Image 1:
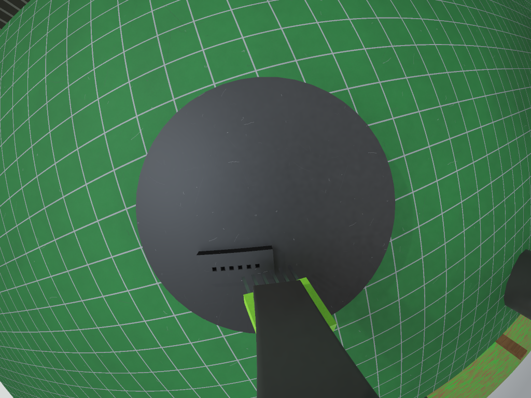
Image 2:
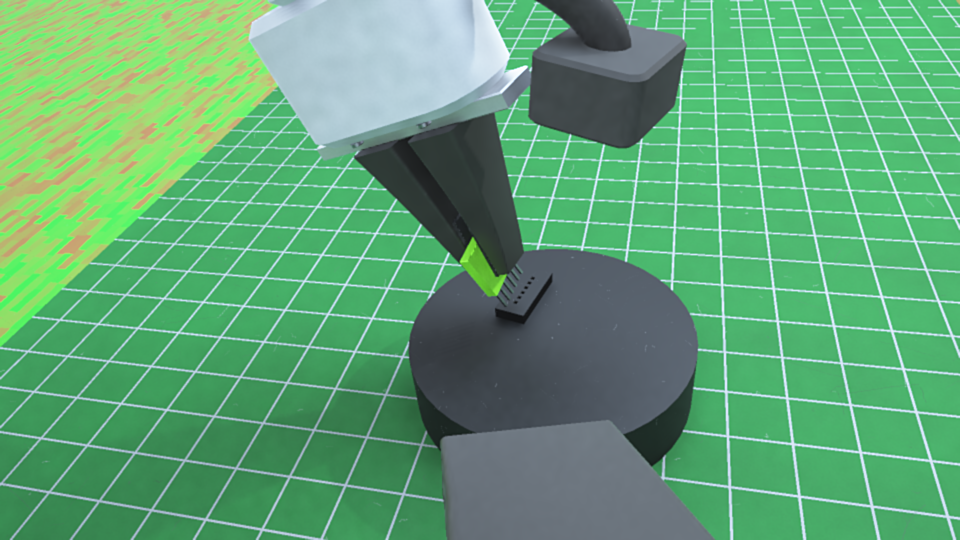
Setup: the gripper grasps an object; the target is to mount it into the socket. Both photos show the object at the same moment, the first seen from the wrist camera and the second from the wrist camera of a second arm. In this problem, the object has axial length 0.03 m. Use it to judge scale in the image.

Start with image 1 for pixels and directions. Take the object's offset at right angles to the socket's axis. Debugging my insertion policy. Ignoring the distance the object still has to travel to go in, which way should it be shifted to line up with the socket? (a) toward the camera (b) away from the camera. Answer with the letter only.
b

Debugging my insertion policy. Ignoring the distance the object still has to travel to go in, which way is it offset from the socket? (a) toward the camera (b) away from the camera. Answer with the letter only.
a

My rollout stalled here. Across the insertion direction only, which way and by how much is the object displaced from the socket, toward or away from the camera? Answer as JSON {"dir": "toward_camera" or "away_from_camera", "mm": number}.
{"dir": "toward_camera", "mm": 2}

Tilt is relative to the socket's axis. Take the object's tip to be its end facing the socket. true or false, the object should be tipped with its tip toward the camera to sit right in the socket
false

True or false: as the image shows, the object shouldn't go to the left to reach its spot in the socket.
False

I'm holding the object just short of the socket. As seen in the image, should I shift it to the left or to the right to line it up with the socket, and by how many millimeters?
To the left, 12 mm

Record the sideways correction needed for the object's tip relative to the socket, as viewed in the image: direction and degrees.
Right, 16.3°

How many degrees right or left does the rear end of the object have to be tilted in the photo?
16.3° left.

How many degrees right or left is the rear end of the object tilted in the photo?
16.3° right.
